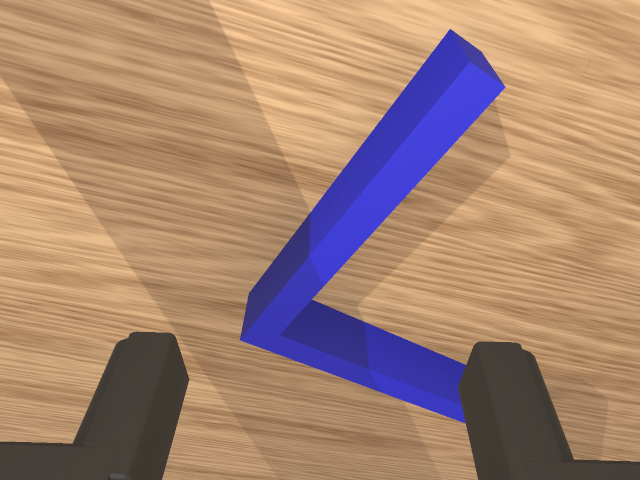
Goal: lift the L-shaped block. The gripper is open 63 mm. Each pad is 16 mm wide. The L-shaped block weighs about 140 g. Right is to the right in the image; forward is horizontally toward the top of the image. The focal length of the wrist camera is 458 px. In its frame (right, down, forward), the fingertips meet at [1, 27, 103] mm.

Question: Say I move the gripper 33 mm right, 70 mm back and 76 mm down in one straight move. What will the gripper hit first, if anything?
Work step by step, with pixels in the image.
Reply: Path of the gripper's tip: [323, 361] to [400, 306]
Height above the table: 116 mm to 40 mm
Nothing is in the way.
Answer: Nothing

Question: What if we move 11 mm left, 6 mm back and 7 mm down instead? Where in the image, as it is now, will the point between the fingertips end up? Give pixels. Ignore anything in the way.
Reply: [280, 350]

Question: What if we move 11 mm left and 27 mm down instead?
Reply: [285, 274]

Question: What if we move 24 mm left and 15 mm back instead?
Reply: [224, 395]
